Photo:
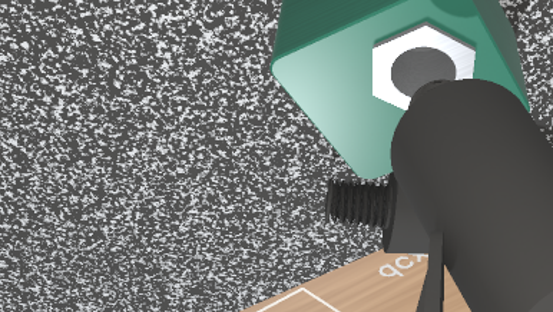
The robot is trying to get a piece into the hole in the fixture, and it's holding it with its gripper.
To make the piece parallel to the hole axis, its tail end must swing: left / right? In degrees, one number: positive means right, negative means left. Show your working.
Leading end at [438, 109]
50 mm back along its center line: [505, 215]
If it were straight, that would be at [451, 278]
The difference has a component of 56.0 px right
At about 5.37 px/mm, that's 56.0 / 5.37 = 10.4 mm
Its tail end leans asin(10.4 / 50) = 12° that way, so its leading end points left
So: -12
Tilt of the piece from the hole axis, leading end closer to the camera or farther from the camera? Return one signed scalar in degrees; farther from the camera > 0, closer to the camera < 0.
16
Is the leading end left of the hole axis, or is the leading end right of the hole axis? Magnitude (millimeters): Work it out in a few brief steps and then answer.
Leading end at [438, 109], hole at [423, 73]
Gap along the axis ≈ 18.0 mm
Pushed straight in, it lands at [435, 63]
Its miss has a component of 12.7 px right
Scale that way ≈ 3.92 px/mm
Offset = 12.7 / 3.92 = 3.2 mm
So: Right, 3.2 mm
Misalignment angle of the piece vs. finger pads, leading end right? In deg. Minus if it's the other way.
-16
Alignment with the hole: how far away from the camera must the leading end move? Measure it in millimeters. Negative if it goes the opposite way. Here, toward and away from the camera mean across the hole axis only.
3.0
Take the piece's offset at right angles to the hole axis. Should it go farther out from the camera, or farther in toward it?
Farther out from the camera, 3.0 mm.
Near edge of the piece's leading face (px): [435, 81]
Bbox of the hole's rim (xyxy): [390, 46, 456, 99]
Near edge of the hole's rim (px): [421, 46]
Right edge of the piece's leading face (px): [468, 104]
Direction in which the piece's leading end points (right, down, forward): [-0.28, -0.44, 0.86]
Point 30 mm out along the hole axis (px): [427, 154]
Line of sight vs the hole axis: 38°
